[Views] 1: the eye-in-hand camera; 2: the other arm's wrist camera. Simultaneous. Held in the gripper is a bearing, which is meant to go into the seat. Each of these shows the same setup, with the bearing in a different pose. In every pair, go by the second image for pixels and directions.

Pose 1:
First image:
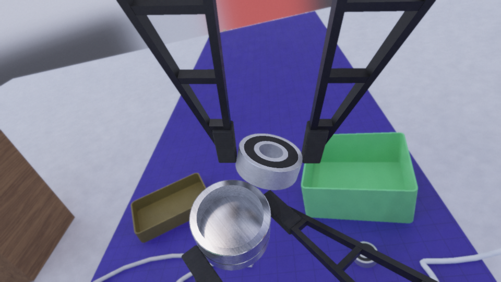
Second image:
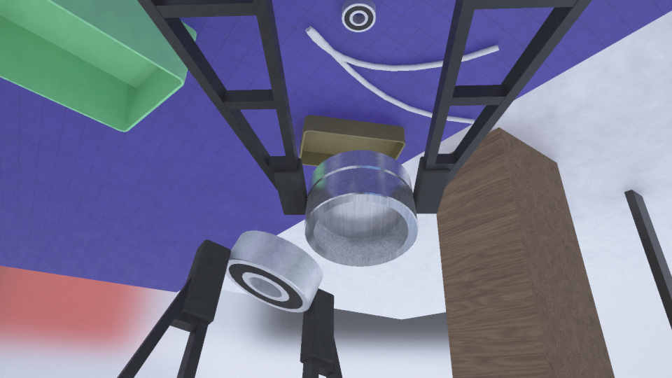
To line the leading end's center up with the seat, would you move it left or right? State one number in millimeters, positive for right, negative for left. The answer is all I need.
+28.4
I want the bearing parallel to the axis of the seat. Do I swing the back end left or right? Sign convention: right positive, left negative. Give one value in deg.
+20
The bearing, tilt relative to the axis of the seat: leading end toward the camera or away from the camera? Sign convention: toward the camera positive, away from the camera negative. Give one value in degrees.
+9
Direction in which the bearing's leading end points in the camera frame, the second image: [0.37, -0.73, 0.58]

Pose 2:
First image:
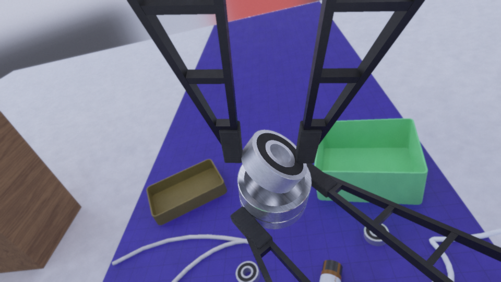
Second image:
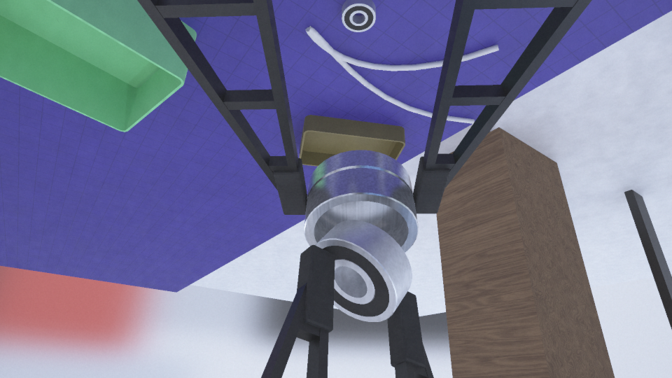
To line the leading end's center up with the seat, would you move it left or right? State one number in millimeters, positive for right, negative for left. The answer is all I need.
-1.9
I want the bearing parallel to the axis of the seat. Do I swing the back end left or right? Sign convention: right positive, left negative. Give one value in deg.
+31
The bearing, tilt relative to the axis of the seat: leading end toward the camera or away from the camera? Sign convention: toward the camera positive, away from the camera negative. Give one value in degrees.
-13
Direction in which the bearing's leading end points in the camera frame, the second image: [0.54, -0.46, 0.70]

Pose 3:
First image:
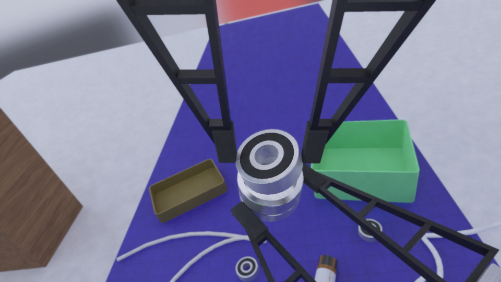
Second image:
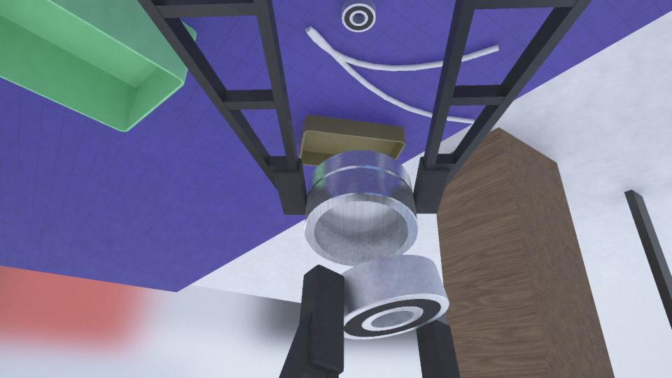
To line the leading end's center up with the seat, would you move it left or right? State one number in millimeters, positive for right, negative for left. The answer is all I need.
-6.2
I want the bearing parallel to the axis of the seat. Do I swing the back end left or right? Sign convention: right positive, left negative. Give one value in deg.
-11
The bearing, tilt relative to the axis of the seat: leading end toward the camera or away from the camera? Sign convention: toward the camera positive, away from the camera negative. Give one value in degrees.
+10
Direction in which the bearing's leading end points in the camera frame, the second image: [-0.18, -0.79, 0.59]

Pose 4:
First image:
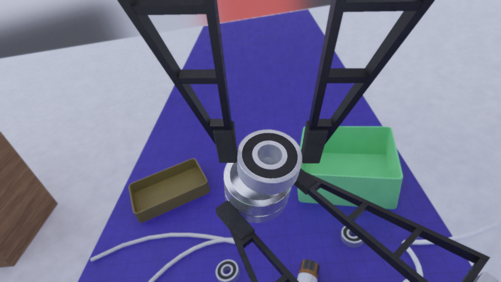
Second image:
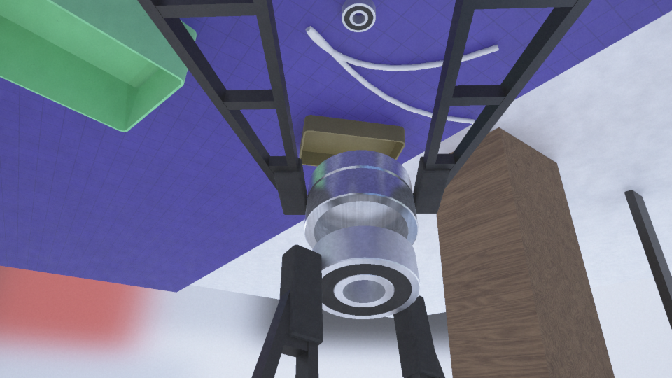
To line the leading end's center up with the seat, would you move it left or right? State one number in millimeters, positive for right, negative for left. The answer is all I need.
-0.3
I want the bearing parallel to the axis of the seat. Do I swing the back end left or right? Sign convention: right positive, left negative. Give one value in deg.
0
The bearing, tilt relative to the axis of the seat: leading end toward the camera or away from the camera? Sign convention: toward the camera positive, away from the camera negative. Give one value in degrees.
0
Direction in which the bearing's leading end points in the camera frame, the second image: [0.02, -0.69, 0.72]

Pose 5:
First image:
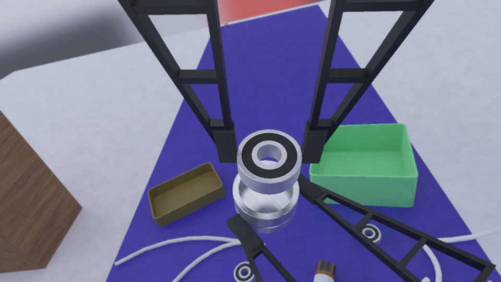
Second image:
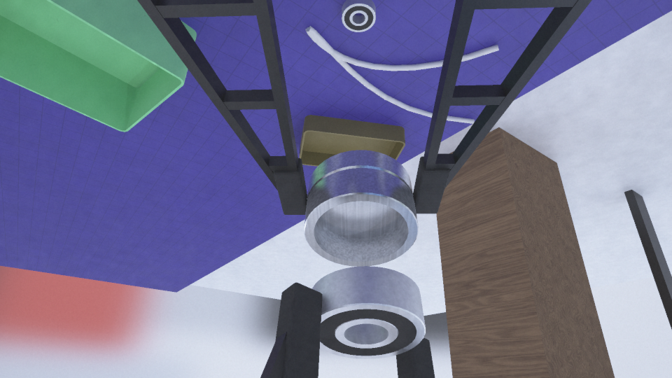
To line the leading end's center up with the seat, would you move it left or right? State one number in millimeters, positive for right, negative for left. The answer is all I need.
-0.6
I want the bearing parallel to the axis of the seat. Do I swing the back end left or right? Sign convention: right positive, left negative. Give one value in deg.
0
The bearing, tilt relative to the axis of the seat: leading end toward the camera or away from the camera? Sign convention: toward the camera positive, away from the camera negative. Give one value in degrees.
0
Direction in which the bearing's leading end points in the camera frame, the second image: [0.02, -0.69, 0.72]
